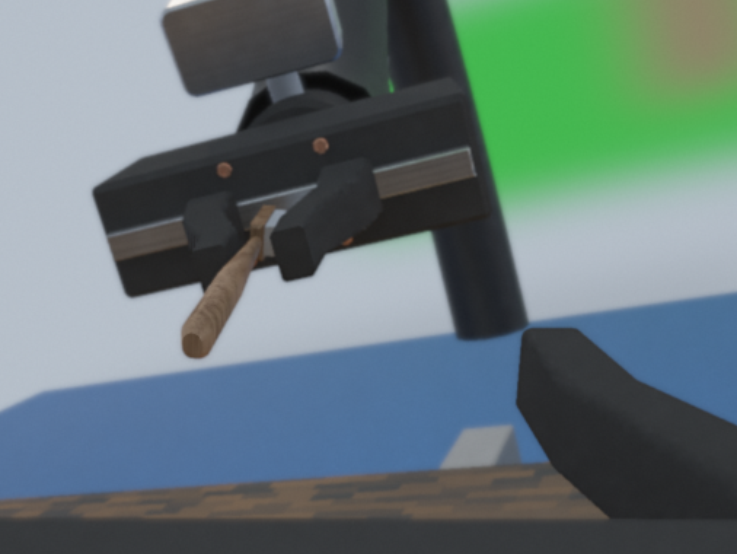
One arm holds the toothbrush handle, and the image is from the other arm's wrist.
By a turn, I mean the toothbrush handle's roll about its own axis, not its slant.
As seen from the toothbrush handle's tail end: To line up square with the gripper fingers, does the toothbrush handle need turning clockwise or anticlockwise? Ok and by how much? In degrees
clockwise, 18°
